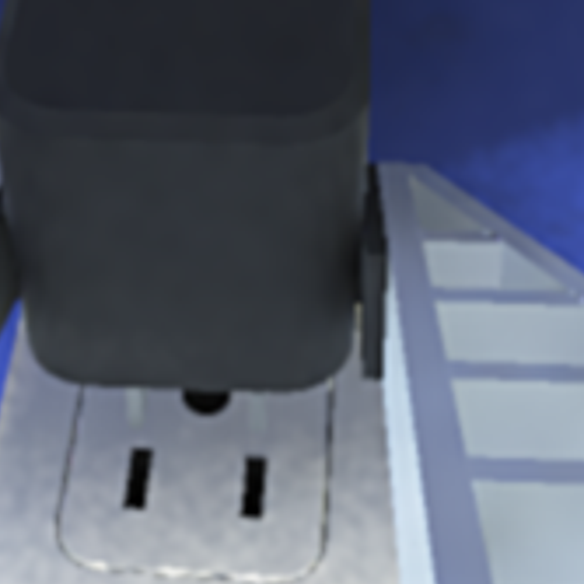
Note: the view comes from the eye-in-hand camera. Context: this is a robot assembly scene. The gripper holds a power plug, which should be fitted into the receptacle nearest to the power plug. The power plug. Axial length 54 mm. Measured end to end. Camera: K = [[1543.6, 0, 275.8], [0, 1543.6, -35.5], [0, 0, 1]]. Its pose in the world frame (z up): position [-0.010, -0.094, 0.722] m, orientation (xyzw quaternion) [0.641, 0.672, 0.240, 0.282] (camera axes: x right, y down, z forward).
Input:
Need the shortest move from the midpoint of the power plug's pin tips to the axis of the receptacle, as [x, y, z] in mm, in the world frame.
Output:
[0.0, 0.0, 3.4]

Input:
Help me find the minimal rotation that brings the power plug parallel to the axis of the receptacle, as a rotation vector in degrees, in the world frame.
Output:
[0, 3, -1]

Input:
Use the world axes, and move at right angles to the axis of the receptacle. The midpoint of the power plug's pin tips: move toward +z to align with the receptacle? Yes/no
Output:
yes

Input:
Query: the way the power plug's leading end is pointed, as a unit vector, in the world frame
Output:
[1.00, 0.02, 0.05]

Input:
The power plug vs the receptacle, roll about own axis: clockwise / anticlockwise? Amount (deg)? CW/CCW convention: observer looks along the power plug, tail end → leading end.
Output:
2° anticlockwise

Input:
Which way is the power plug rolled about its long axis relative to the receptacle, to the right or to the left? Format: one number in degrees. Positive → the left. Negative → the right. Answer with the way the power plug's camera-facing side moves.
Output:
-2

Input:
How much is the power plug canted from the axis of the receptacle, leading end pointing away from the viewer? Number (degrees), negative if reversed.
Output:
-3

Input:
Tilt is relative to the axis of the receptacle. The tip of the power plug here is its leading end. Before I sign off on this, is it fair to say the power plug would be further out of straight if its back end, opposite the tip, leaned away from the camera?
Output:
Yes

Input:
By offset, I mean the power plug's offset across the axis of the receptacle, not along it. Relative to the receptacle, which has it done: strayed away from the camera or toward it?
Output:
away

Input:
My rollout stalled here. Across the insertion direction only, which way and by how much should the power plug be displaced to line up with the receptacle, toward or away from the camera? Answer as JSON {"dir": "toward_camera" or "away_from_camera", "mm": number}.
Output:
{"dir": "toward_camera", "mm": 3.3}

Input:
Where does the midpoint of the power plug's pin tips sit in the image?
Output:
(202, 365)

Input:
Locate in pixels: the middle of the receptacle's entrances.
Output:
(201, 440)

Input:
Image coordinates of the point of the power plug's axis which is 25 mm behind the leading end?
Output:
(196, 214)

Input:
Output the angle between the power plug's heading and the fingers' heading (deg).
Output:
59

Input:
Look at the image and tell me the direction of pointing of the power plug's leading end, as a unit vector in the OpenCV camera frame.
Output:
[-0.01, 0.76, 0.65]

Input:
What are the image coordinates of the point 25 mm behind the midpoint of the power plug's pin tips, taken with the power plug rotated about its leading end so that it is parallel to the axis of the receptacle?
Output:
(199, 225)

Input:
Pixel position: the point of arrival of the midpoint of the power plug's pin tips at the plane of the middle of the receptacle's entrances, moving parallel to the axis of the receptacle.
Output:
(204, 413)

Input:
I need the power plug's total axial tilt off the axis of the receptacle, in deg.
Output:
3
